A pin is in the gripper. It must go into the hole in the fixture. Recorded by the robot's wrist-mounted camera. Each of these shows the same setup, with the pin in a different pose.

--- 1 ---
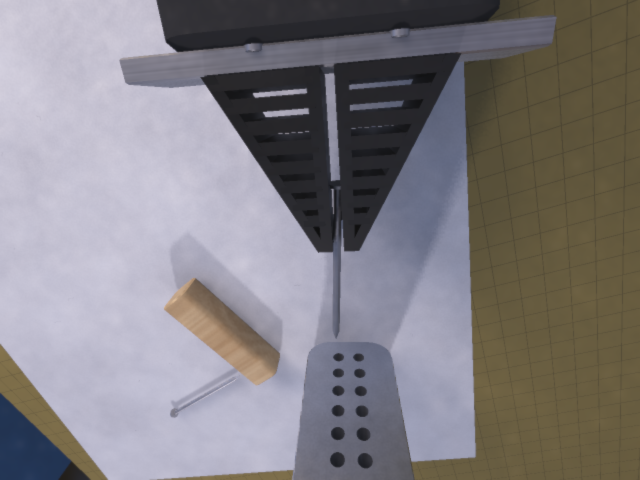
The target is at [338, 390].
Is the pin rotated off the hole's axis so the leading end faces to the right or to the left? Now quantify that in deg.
left, 2 degrees

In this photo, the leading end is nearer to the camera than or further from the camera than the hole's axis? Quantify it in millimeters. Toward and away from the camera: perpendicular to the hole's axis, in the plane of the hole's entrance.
further, 1.2 mm

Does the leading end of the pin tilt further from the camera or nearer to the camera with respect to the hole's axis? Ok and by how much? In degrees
further, 2 degrees
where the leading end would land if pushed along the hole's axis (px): [337, 388]

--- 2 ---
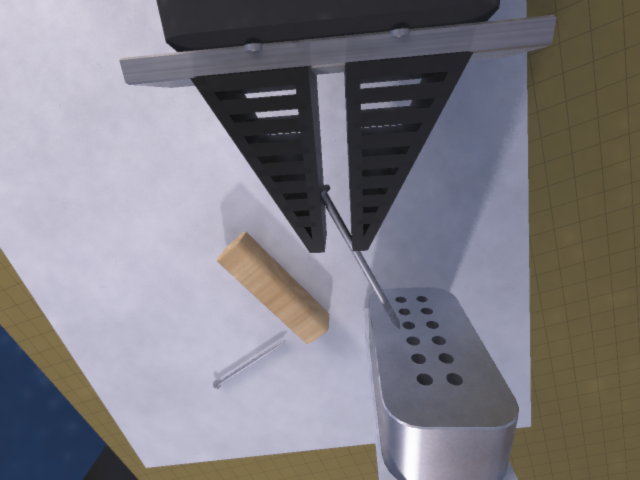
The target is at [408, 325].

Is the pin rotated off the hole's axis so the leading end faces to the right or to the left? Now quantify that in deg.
right, 23 degrees

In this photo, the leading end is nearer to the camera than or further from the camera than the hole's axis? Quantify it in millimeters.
nearer, 9.1 mm

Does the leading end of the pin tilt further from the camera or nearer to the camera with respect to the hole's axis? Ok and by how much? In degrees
further, 10 degrees
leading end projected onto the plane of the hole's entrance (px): [399, 339]

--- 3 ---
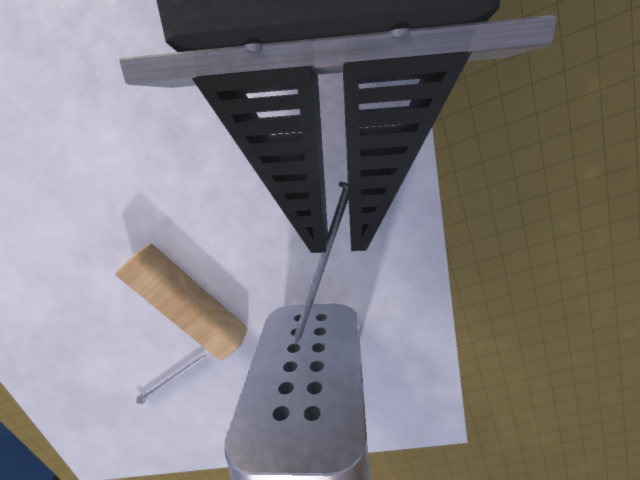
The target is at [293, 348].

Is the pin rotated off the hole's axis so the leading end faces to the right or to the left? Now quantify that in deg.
left, 21 degrees

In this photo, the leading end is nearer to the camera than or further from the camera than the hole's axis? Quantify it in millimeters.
nearer, 1.1 mm
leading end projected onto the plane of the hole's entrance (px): [296, 349]
